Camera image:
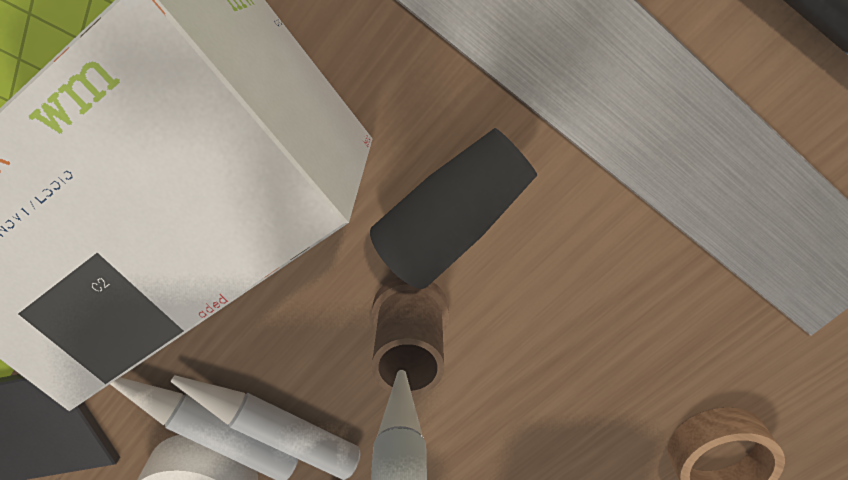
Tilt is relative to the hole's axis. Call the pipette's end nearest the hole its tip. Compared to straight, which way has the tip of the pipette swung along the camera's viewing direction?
Toward the camera
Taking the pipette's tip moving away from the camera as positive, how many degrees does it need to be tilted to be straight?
3°
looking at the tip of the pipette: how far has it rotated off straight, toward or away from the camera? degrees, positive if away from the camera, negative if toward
-3°
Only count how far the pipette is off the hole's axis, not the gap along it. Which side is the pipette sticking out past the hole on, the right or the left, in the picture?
left
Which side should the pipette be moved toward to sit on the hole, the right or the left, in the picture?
right
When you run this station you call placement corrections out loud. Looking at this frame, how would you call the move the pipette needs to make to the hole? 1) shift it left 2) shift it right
2
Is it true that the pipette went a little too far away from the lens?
No
